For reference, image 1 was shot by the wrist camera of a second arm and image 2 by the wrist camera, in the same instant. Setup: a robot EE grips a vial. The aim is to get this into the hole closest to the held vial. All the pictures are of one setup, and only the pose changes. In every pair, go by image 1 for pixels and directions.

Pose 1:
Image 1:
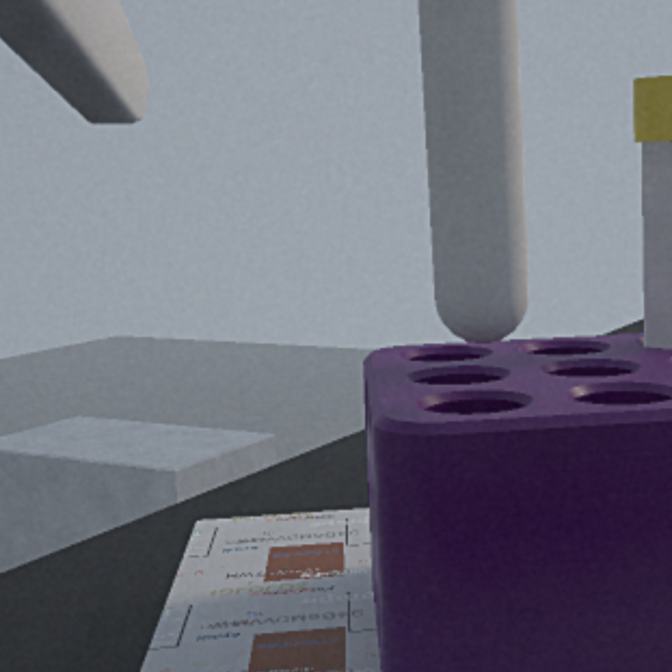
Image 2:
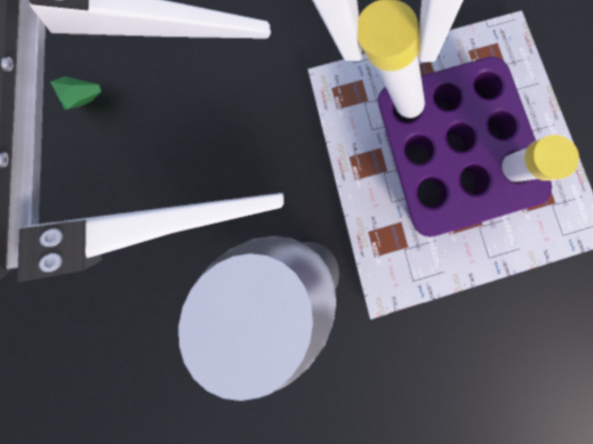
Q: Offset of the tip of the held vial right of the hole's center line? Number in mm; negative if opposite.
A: 2.0

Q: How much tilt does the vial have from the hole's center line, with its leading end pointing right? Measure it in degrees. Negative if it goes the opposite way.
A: 1.0

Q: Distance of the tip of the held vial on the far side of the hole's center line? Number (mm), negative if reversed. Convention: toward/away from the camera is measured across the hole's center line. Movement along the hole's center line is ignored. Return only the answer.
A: 2.1
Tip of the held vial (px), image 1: [484, 341]
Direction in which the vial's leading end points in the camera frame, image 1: [0.04, 0.98, 0.20]

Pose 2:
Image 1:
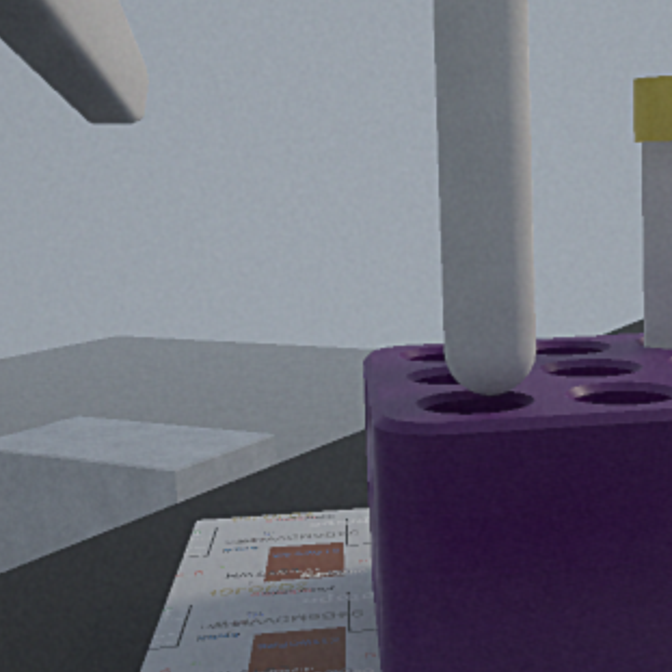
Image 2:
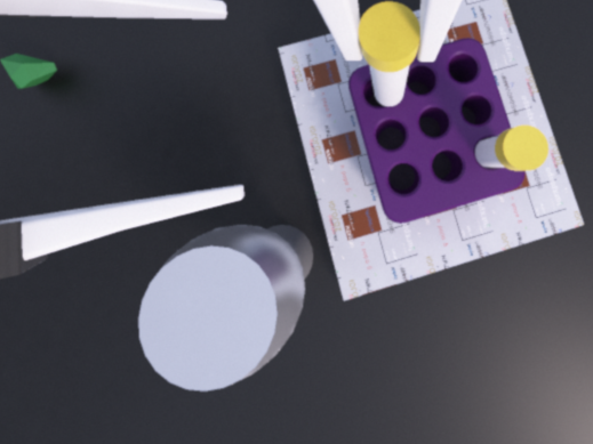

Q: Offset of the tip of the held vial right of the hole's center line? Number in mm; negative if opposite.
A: 3.0

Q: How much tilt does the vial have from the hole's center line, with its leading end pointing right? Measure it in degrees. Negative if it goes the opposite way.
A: -0.1

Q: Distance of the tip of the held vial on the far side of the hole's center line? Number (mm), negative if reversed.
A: 6.1
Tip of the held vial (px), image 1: [491, 393]
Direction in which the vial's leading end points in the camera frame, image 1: [0.02, 0.99, 0.10]

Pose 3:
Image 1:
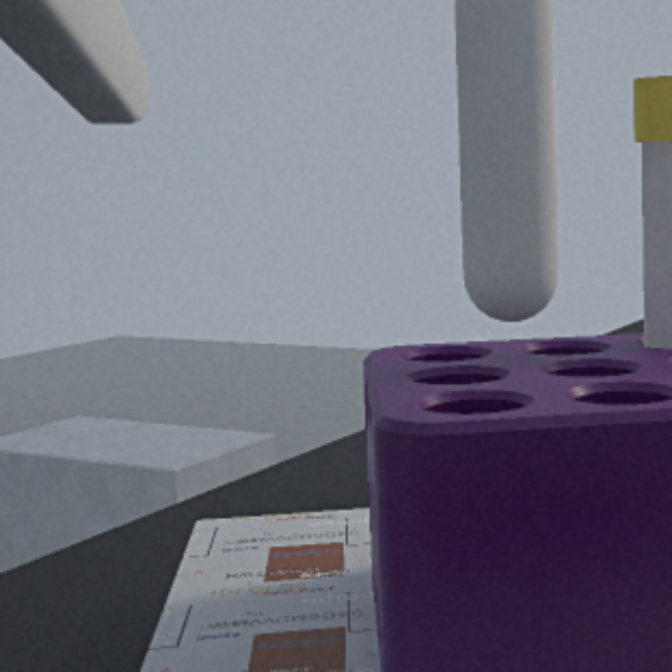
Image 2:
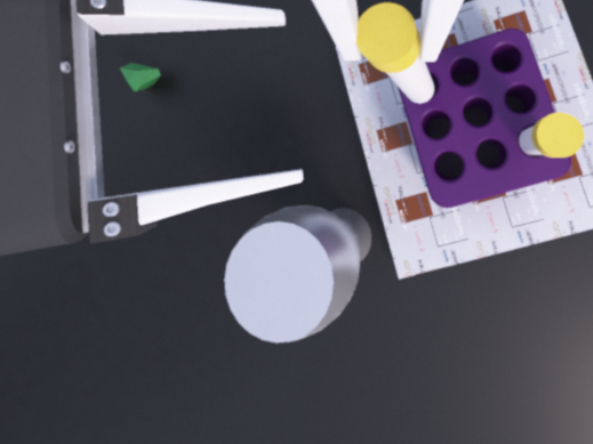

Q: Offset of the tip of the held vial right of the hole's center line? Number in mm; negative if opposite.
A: 7.1

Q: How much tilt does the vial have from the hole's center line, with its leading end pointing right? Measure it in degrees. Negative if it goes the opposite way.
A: 0.0

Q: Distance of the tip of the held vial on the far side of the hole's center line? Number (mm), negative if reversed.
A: -1.3
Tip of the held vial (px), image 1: [512, 320]
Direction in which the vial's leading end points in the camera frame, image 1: [0.03, 0.99, 0.11]

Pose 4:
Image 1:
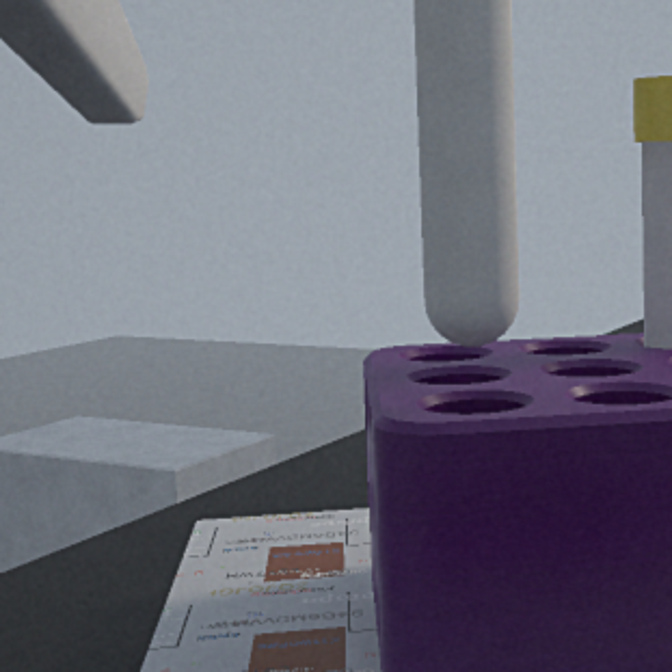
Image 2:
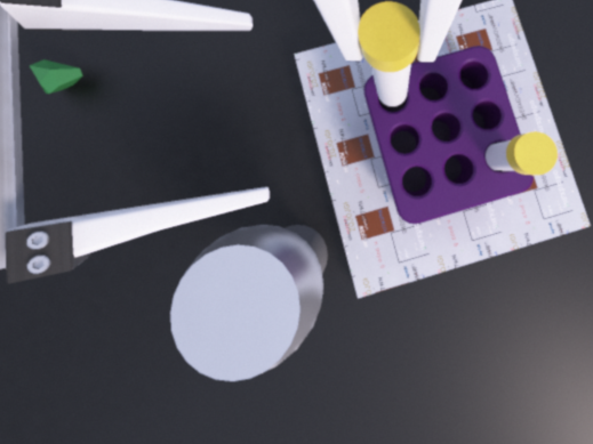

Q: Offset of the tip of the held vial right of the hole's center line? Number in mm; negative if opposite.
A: 0.0

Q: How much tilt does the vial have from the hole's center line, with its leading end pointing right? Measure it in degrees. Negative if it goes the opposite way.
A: 0.0

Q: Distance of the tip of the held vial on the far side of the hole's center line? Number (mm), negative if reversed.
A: 0.0
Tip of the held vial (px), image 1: [473, 345]
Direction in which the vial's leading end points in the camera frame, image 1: [0.03, 0.99, 0.11]
